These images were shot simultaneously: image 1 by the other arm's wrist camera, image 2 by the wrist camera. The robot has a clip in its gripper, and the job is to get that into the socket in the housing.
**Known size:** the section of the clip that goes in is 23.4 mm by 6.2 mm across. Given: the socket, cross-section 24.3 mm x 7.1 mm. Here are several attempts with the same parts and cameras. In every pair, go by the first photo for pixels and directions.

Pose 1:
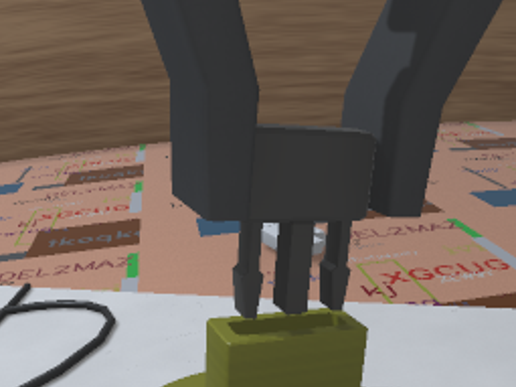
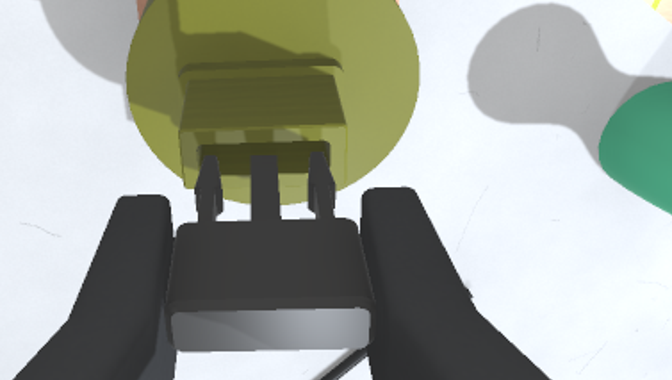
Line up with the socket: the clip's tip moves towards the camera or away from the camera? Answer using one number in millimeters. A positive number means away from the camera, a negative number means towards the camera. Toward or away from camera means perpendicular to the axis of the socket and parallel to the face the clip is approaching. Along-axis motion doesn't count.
0

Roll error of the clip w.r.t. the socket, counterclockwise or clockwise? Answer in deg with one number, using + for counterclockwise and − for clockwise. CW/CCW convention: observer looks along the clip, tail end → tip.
0

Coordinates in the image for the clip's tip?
[289, 309]

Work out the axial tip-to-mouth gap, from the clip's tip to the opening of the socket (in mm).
3

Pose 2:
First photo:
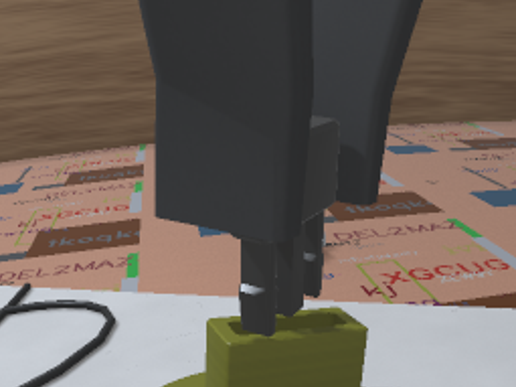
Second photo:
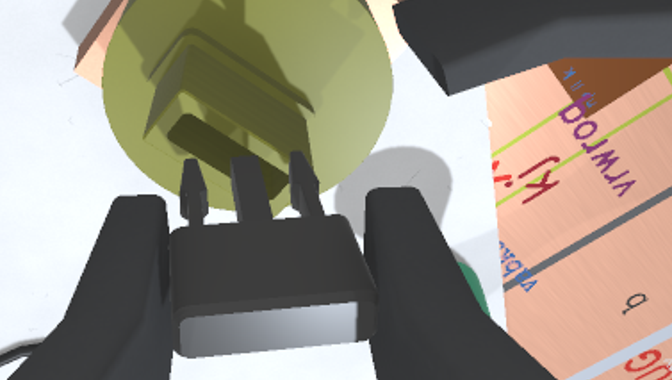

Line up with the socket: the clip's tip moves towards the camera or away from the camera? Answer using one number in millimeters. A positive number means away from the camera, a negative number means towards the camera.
2

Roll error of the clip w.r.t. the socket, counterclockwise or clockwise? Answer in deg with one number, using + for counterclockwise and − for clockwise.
37

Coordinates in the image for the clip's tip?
[283, 310]

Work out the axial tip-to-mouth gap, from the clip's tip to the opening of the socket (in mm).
3

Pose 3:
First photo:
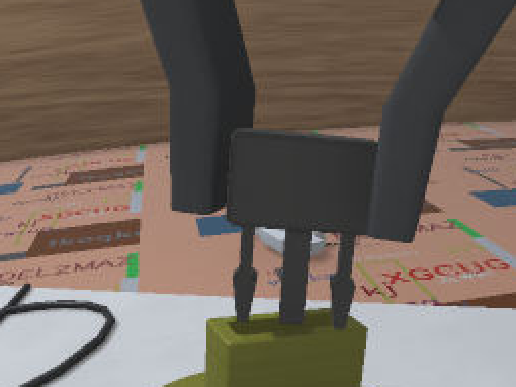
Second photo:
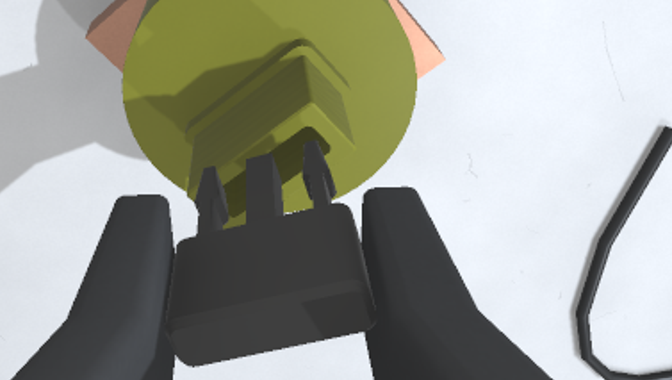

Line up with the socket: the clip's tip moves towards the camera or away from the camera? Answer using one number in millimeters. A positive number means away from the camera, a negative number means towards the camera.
3

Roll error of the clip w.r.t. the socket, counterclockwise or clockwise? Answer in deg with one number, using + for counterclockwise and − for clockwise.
-24

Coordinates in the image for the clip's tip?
[290, 319]

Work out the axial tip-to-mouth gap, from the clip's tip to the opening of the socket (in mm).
2

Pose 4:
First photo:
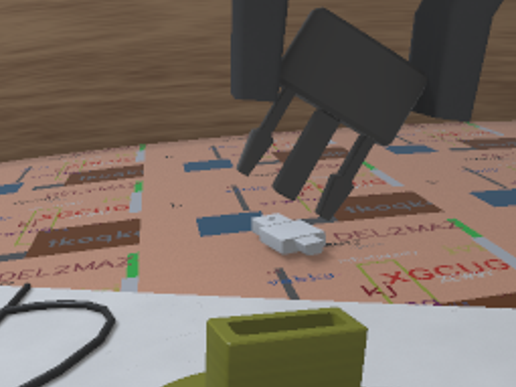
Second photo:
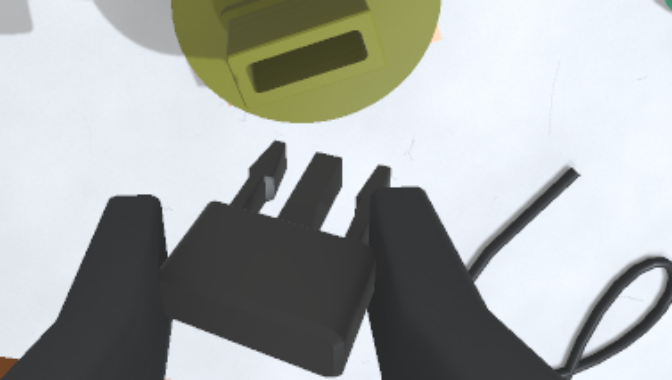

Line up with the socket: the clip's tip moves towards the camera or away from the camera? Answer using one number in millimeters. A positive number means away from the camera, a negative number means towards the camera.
-8

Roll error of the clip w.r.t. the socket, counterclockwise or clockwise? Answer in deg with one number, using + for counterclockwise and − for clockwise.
-17

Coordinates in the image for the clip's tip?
[282, 194]

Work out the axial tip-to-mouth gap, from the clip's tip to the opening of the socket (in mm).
24
